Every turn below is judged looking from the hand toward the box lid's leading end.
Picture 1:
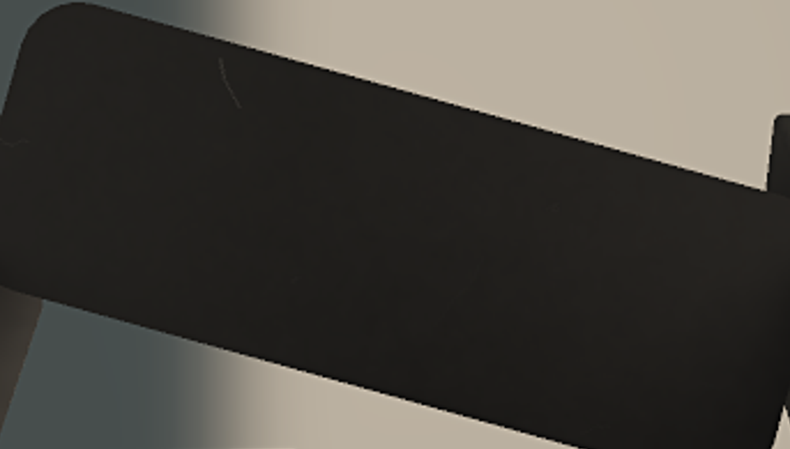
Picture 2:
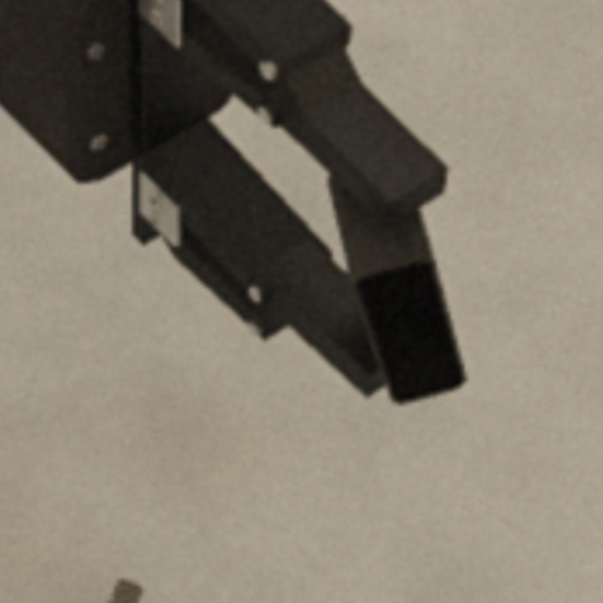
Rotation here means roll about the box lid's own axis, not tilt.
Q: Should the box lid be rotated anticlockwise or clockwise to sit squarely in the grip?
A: anticlockwise
